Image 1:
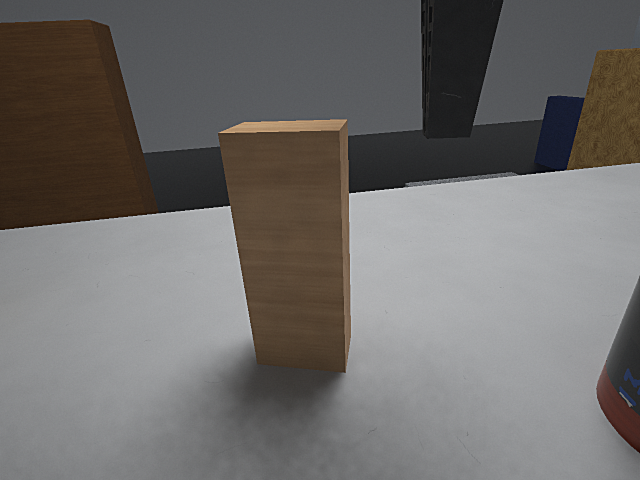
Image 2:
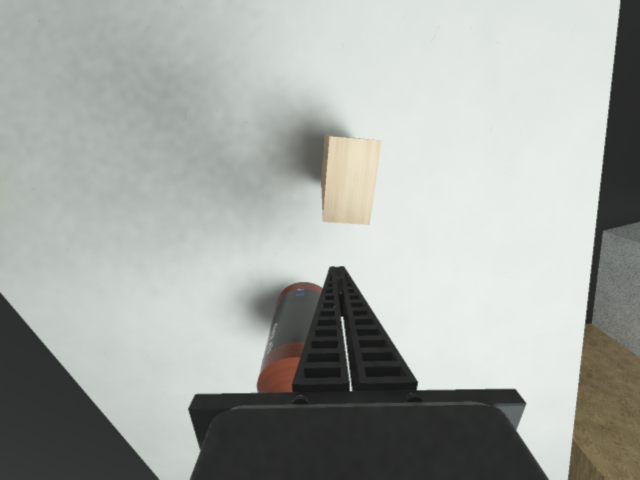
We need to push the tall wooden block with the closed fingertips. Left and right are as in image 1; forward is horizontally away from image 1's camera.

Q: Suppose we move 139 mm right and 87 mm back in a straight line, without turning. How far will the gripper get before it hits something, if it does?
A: About 73 mm
